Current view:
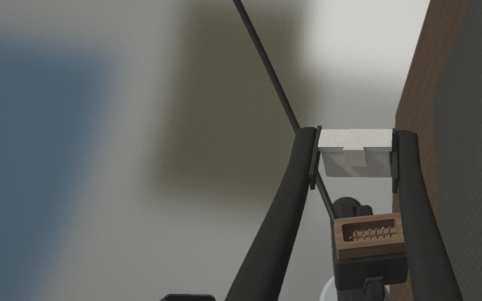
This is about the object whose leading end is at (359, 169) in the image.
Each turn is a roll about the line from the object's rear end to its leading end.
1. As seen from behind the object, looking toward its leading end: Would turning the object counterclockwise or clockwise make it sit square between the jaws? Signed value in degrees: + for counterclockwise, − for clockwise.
+3.0
